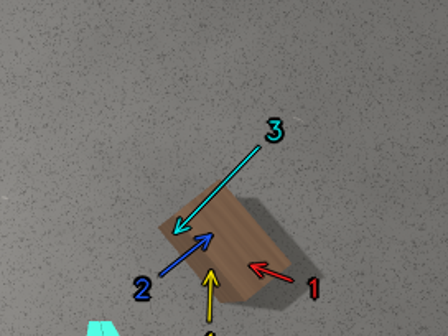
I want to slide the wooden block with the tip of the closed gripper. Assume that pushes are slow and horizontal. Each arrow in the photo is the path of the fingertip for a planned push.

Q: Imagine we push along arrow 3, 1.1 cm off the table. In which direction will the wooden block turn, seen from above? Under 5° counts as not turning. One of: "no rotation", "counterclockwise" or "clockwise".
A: counterclockwise
